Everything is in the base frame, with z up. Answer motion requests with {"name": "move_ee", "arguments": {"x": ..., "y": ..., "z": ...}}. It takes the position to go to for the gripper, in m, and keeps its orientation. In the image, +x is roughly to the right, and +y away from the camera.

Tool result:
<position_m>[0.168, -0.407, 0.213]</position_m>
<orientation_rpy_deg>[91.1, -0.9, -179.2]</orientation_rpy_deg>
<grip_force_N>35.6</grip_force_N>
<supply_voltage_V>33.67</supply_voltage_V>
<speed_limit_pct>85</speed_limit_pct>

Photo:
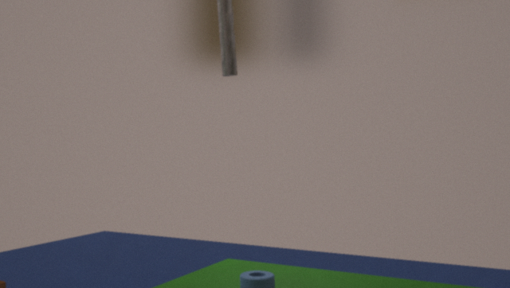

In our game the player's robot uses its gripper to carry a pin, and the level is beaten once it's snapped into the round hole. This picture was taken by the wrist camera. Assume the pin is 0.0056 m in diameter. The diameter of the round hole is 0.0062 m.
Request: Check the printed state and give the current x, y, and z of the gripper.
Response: [0.168, -0.407, 0.213]

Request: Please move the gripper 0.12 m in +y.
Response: {"name": "move_ee", "arguments": {"x": 0.168, "y": -0.287, "z": 0.213}}
